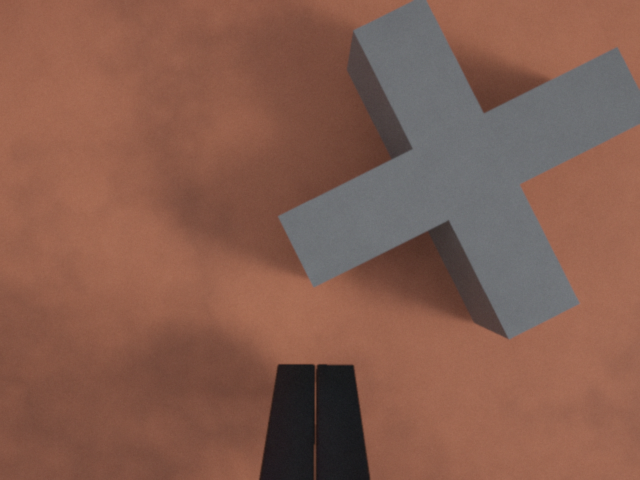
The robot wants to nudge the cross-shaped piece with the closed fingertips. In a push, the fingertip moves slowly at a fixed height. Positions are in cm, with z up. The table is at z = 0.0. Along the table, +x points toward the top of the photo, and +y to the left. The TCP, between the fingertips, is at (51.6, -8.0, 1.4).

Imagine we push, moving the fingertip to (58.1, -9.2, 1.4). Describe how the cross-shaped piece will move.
It slides, and turns clockwise by about 50° (seen from above).

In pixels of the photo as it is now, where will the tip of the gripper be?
(367, 123)

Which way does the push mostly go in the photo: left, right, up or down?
up
